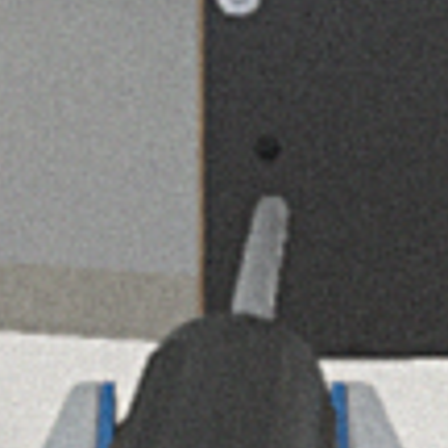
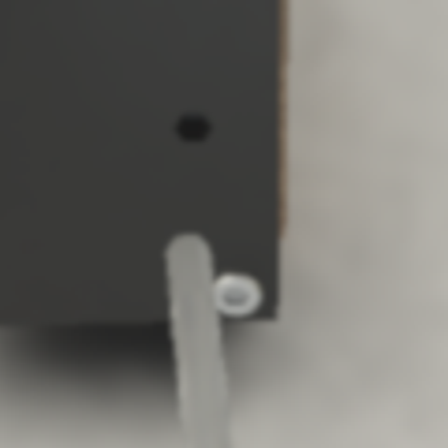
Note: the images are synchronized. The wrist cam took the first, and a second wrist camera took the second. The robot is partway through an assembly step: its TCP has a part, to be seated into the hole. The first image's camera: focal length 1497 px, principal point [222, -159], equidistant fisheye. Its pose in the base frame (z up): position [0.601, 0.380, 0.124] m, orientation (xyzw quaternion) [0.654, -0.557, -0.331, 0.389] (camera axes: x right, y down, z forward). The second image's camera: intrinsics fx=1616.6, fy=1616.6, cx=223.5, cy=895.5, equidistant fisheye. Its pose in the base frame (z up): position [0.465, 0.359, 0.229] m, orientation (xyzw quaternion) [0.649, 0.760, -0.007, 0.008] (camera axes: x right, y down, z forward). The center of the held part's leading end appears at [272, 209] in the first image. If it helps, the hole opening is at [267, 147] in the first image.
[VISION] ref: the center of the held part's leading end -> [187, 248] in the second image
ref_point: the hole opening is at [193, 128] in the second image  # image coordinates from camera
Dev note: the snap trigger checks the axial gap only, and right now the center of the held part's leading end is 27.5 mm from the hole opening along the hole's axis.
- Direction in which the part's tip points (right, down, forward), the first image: [0.09, -0.04, 1.00]
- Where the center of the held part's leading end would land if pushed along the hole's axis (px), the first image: [266, 162]
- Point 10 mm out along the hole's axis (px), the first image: [269, 163]
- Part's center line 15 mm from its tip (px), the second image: [197, 338]
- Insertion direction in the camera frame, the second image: [0.01, -0.86, 0.50]
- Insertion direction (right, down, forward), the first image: [0.00, -0.03, 1.00]
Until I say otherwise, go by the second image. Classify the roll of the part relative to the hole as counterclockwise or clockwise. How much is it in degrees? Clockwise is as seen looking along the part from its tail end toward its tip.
Can't tell exactly from this view: probably between 7° clockwise and 22° counterclockwise. I'd look again from closer, or from another side.
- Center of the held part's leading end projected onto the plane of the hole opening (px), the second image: [193, 111]
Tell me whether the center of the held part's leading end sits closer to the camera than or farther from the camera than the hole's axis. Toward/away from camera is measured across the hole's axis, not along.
Closer
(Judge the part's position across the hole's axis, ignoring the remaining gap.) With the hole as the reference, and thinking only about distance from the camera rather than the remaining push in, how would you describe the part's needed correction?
Further from the camera
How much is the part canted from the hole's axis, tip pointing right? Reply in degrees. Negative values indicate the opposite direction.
-5
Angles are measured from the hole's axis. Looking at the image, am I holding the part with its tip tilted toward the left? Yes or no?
Yes
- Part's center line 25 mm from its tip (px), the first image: [261, 264]
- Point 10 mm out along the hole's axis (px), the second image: [191, 174]
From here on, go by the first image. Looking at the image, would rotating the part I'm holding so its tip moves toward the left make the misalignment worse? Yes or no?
No
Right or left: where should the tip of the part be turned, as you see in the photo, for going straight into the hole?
left
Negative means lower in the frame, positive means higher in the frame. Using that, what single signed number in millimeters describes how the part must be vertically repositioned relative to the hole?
+2 mm
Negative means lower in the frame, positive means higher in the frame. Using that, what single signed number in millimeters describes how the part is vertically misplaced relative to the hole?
-2 mm
